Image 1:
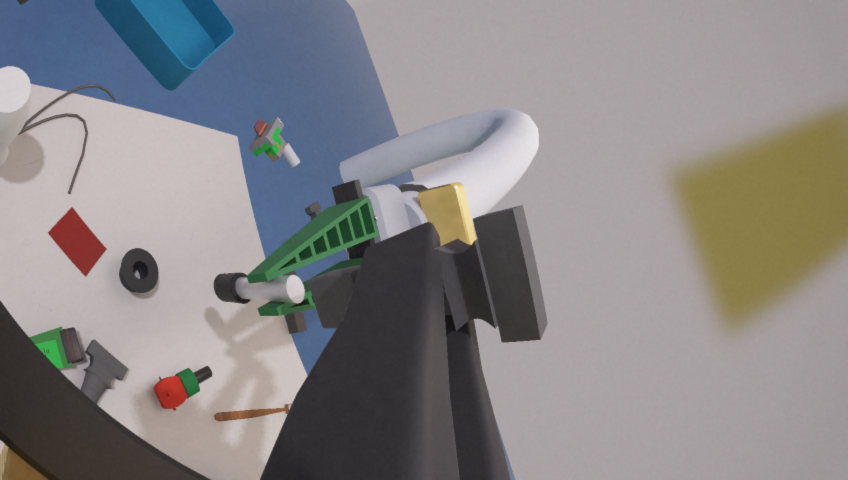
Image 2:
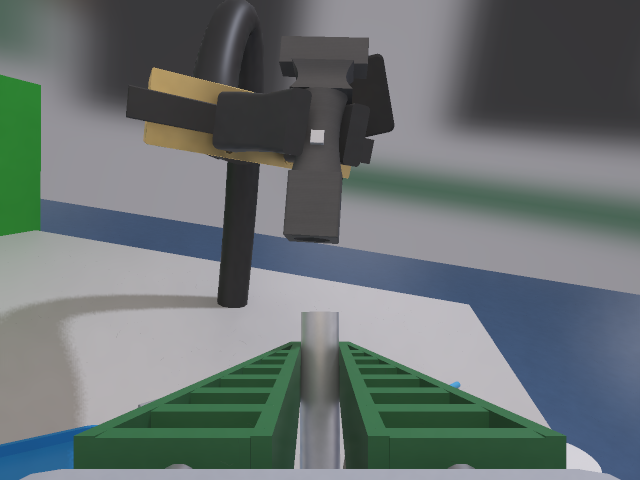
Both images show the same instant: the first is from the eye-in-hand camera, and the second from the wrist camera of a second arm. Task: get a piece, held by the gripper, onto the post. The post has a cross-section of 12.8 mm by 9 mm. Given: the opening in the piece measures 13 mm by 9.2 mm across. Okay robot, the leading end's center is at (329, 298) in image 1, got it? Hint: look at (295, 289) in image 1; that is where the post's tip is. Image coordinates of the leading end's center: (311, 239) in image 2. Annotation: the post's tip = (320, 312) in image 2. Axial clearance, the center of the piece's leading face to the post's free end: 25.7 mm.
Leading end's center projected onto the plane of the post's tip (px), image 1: (294, 297)

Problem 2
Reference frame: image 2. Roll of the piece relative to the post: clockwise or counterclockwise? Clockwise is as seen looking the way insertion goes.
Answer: Clockwise

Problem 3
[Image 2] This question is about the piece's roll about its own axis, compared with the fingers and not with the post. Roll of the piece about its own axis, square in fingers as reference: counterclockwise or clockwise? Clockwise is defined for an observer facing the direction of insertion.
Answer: Clockwise

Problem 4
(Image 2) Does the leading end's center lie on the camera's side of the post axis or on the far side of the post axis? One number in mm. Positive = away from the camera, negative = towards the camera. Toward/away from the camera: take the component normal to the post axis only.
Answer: +2

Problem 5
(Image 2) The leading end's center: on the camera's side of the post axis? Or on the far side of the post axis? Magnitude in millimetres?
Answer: 2 mm to the far side
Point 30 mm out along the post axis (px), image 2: (320, 226)
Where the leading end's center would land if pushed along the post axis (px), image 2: (311, 312)
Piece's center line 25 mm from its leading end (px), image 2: (316, 172)

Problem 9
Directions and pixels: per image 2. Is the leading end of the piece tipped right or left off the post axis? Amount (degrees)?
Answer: 4° left

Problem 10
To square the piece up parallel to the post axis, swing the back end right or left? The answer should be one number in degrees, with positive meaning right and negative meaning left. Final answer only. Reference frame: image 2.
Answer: -4
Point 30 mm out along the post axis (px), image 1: (337, 289)

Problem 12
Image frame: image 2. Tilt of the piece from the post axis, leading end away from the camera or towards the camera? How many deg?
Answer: 4° away

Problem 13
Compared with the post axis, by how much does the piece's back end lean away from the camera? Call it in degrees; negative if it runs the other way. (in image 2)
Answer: -4
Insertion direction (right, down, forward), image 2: [0.00, 0.98, -0.21]
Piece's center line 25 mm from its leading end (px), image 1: (377, 293)

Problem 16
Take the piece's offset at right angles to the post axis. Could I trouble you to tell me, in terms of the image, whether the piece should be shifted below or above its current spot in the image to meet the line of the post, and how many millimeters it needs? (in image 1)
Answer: Above, 3 mm

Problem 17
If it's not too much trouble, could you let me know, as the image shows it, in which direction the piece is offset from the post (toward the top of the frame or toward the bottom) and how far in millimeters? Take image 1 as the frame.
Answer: Toward the bottom of the frame, 3 mm
